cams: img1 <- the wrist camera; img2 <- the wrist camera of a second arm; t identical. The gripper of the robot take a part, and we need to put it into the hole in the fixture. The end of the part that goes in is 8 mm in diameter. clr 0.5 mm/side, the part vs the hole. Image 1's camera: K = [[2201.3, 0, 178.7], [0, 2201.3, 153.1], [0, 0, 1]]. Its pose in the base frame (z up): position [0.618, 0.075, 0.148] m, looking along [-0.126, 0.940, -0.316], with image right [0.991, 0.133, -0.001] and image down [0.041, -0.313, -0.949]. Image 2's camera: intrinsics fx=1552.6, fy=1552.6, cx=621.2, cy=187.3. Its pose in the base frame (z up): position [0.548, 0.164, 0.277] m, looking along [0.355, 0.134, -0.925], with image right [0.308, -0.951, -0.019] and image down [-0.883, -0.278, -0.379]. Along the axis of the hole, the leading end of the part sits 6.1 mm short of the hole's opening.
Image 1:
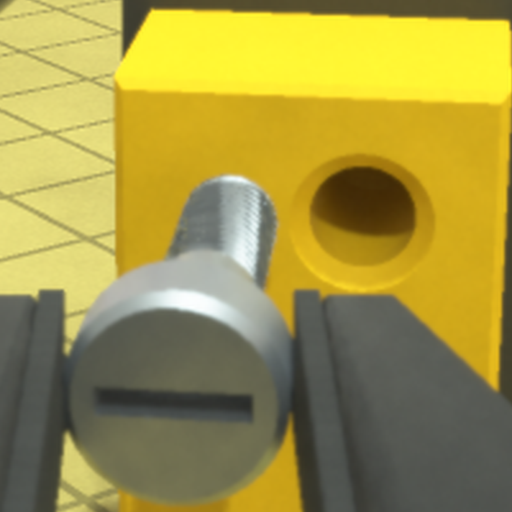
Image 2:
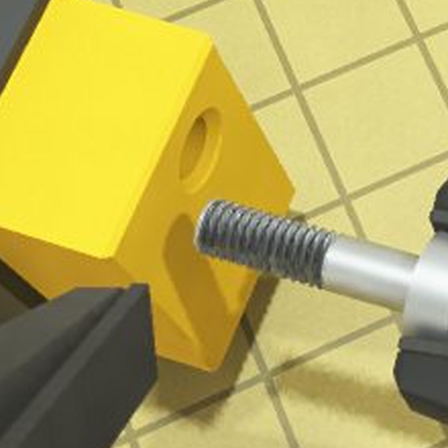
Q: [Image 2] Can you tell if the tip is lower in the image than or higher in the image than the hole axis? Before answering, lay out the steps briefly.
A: Tip at [207, 225], hole at [201, 150]
Gap along the axis ≈ 6.1 mm
Pushed straight in, it lands at [165, 212]
Its miss has a component of 69.9 px down in the image
Scale that way ≈ 7.5 px/mm
Offset = 69.9 / 7.5 = 9.3 mm
Final answer: Lower

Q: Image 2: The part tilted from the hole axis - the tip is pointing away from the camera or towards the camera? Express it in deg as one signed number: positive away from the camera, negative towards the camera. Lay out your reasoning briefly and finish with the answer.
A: Tip at [207, 225]
30 mm back along its center line: [421, 286]
If it were straight, that would be at [420, 291]
The difference has a component of 1.0 px towards the camera
At about 1.85 px/mm, that's 1.0 / 1.85 = 0.5 mm
Its back end leans asin(0.5 / 30) = 1° that way, so its tip points away from the camera
Final answer: 1

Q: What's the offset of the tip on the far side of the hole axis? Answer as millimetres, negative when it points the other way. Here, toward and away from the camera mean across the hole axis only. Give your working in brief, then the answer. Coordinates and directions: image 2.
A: Image 2: tip at [207, 225], hole at [201, 150]
Image 1: tip at [230, 220], hole at [361, 223]
Let g be the gap along the axis, d the offset away from image 2's camera, and s the offset downward in image 2
s ≈ 9.3 mm
In image 2 it looks 3.7 mm out along the axis: 0.92 g + 0.38 d - 0.01 s = 3.7
In image 1 it looks 1.4 mm out along the axis: 0.35 g + 0.86 d + 0.37 s = 1.4
Solving: g = 6.1 mm, d = -4.9 mm
Final answer: -4.9
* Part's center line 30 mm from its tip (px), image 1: [186, 362]
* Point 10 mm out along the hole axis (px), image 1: [354, 266]
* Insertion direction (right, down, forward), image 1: [0.13, -0.31, 0.94]
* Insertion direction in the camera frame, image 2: [-0.95, -0.28, 0.13]
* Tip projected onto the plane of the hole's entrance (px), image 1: [238, 195]
